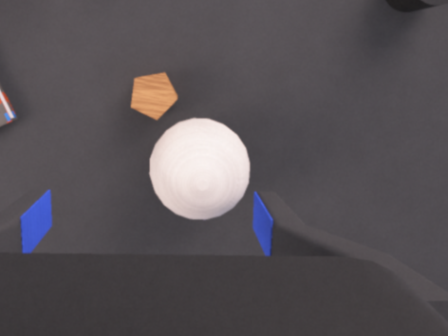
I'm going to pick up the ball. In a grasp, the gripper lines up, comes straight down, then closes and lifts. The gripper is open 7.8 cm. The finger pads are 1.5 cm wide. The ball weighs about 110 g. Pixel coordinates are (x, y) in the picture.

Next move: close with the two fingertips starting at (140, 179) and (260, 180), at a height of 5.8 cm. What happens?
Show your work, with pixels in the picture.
Way in: clear.
The fingers overlap it by 1.3 cm from their tips.
They meet a corner or a slope.
That's too steep for friction to hold.
Answer: It slips out of the fingers as they lift.
